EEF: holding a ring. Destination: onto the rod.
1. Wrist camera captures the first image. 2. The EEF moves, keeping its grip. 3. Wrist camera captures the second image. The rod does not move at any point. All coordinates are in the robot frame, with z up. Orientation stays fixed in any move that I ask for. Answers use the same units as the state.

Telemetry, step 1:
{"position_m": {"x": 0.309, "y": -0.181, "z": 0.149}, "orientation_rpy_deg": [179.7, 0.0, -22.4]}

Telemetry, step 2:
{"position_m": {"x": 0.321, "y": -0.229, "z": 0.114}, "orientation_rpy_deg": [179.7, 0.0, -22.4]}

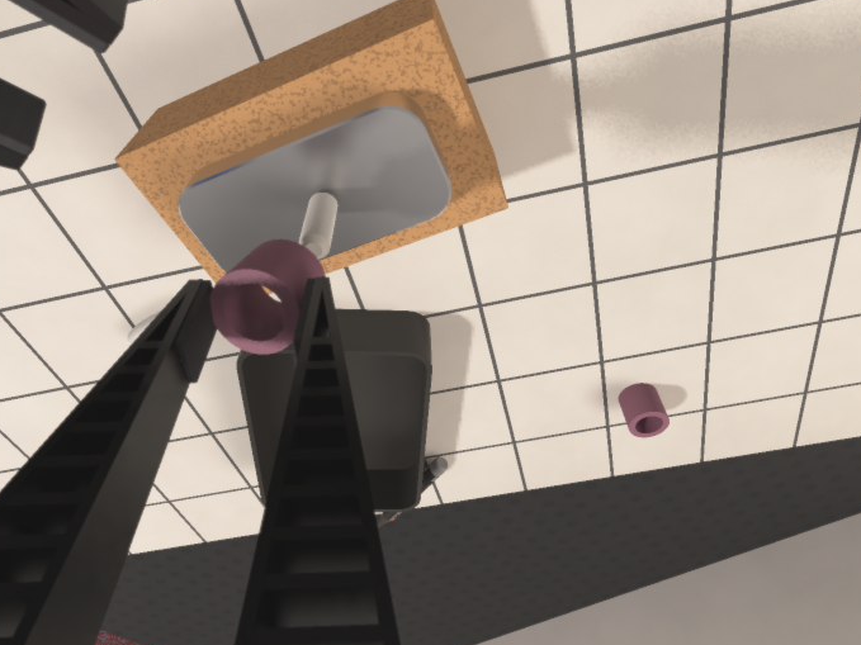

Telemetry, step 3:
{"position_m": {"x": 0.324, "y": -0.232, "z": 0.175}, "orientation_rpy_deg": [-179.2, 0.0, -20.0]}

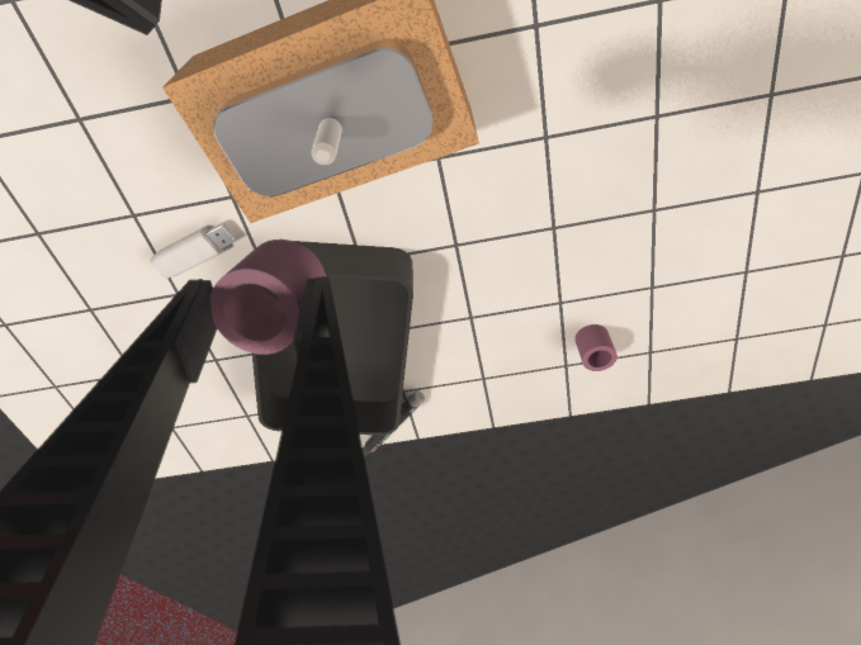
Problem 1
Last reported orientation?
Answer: [-179.2, 0.0, -20.0]

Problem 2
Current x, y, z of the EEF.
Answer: {"x": 0.324, "y": -0.232, "z": 0.175}

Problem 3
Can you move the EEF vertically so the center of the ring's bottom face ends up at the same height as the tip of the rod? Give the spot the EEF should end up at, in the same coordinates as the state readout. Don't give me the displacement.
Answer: {"x": 0.324, "y": -0.232, "z": 0.097}

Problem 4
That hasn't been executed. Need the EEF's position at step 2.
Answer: {"x": 0.321, "y": -0.229, "z": 0.114}
